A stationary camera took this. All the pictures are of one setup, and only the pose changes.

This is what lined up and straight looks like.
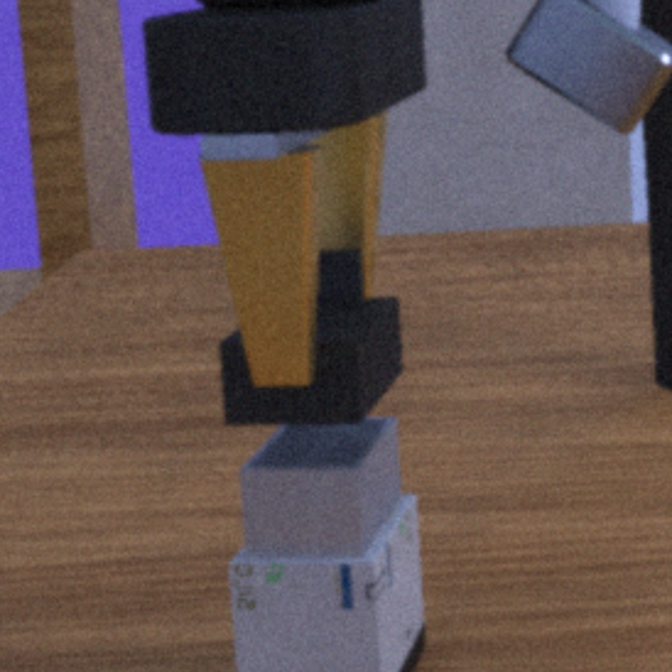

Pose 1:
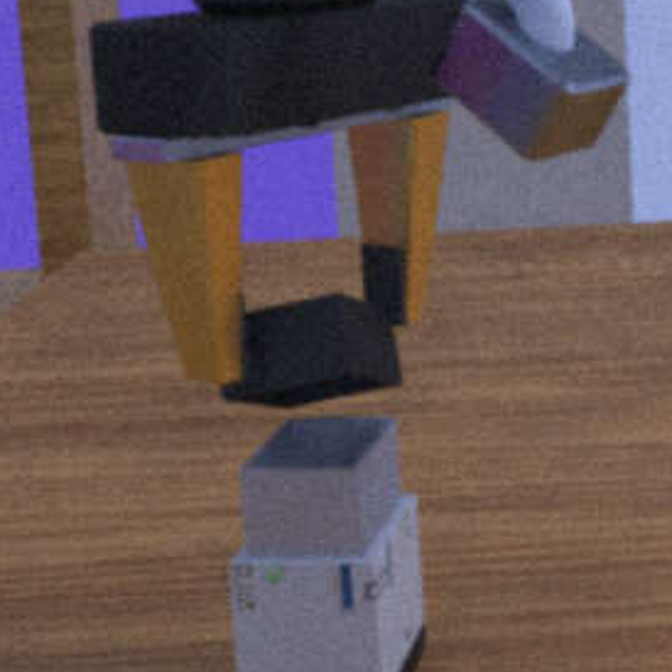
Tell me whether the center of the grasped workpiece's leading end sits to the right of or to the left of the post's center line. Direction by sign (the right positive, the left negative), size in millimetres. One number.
-0.2

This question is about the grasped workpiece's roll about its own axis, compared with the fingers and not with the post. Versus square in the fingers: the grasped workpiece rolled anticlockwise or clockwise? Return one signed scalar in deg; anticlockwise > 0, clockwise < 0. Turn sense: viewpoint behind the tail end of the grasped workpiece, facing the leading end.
28.9

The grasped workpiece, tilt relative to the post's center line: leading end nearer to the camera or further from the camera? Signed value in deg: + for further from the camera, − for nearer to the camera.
-20.0
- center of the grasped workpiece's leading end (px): (317, 392)
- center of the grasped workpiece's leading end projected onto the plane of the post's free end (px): (320, 433)

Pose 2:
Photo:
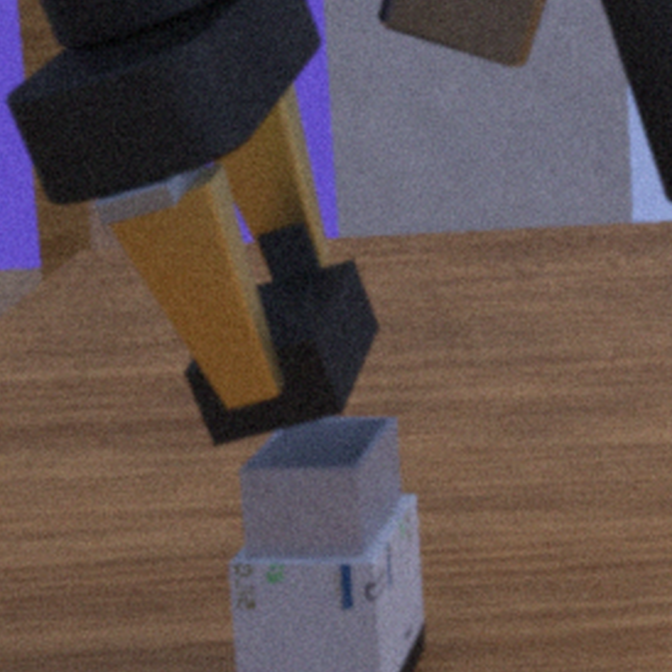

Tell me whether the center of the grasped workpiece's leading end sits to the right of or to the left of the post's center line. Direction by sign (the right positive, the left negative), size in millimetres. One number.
-4.6

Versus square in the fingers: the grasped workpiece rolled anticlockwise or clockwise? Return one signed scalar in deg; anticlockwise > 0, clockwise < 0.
0.0

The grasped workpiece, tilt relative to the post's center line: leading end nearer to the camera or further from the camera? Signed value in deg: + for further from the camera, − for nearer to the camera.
7.2
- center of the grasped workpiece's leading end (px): (300, 385)
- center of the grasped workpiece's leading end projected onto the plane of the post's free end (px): (304, 443)

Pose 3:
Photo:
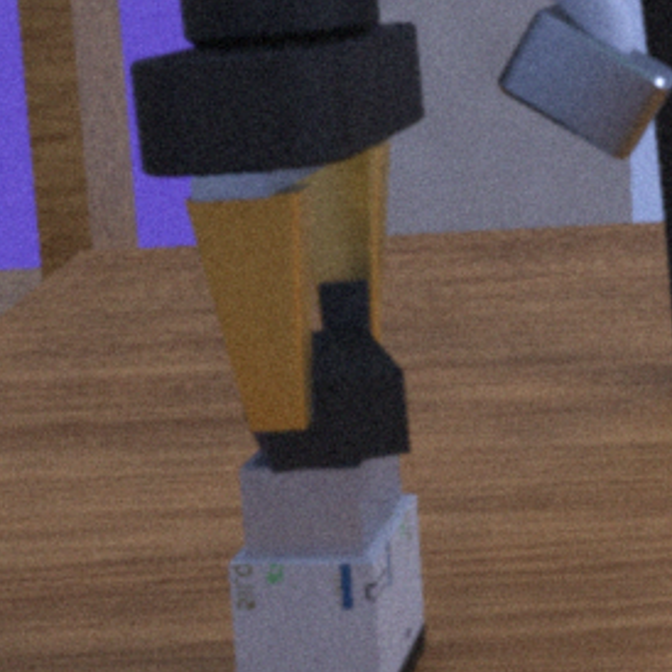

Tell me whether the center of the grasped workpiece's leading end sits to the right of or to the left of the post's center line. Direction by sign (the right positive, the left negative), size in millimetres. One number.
0.9

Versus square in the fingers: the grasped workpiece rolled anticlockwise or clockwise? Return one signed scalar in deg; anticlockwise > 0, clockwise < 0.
24.5

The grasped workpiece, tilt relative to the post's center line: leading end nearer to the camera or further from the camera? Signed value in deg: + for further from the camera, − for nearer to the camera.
1.7
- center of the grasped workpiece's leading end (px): (324, 434)
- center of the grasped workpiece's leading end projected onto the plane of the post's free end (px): (324, 446)

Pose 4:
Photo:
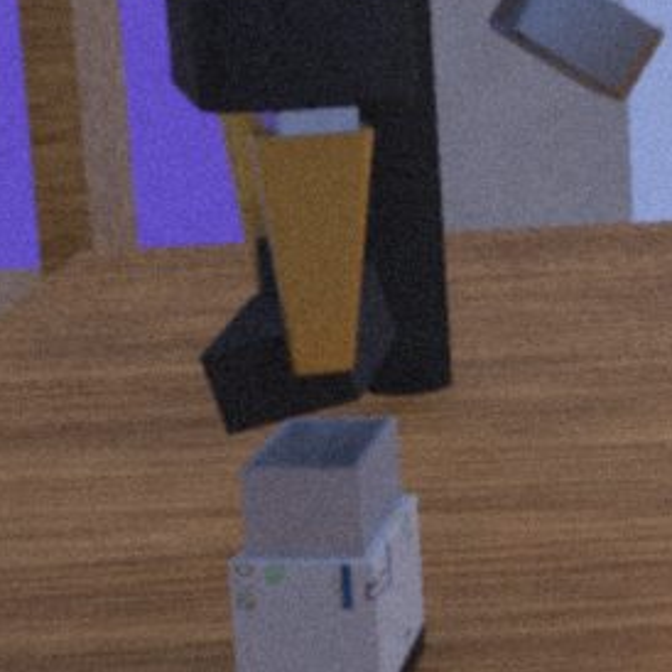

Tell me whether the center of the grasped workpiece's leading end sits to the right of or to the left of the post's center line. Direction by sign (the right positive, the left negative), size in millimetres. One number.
-0.3

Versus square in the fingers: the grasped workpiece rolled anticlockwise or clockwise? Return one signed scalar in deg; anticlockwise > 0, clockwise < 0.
-21.2

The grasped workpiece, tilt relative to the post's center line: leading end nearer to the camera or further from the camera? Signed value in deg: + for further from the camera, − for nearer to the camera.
1.1
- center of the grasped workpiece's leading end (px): (316, 383)
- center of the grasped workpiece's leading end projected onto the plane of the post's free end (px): (320, 450)

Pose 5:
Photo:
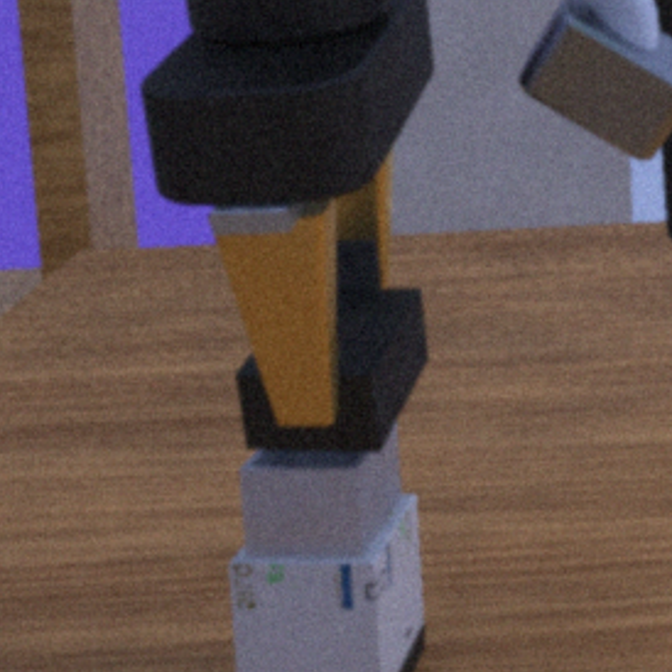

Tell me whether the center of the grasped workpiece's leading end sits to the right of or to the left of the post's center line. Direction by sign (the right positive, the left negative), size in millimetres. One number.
6.2

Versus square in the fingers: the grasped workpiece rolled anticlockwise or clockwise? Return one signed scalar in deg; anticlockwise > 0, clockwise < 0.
-3.4

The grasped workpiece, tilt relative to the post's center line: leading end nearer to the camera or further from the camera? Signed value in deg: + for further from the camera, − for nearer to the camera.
11.6
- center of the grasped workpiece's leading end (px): (341, 403)
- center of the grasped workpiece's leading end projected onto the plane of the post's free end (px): (344, 442)

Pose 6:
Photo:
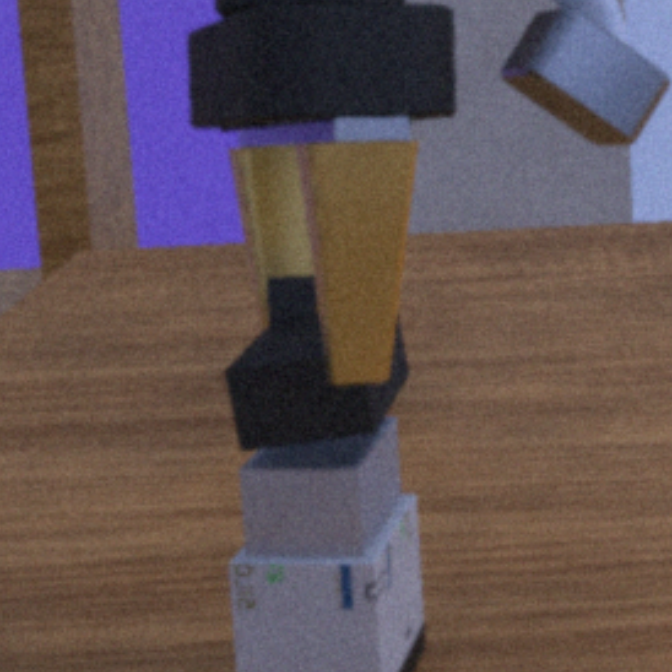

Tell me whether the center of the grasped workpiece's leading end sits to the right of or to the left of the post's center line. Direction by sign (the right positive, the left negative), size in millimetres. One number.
2.8

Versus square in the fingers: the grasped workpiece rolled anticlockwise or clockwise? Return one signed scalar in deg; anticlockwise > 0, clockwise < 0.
-27.4
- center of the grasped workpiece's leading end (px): (329, 412)
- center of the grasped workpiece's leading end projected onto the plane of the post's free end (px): (331, 440)

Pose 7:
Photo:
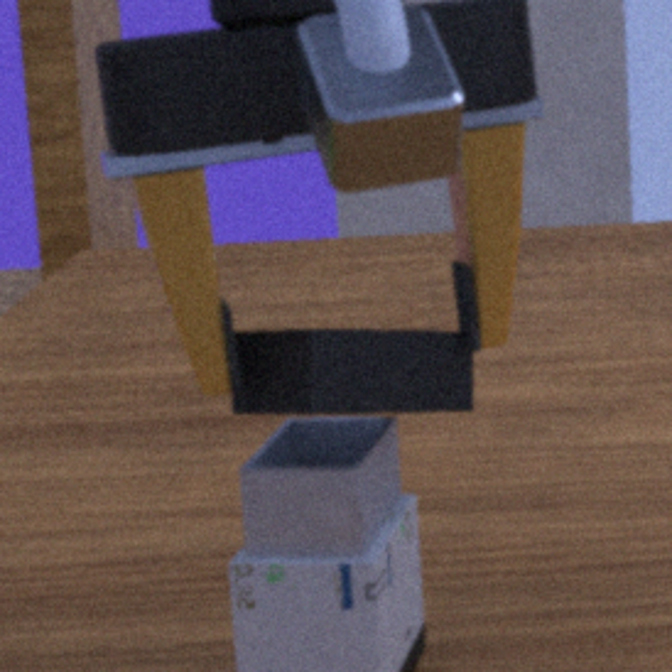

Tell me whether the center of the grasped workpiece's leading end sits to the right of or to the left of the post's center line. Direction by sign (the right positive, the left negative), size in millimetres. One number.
9.2

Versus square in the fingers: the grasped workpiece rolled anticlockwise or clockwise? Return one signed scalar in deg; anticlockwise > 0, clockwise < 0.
28.0

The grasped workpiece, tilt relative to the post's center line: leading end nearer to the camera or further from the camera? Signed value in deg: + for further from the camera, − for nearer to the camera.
-13.9
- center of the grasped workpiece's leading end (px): (353, 412)
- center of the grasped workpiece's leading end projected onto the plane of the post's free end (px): (355, 443)
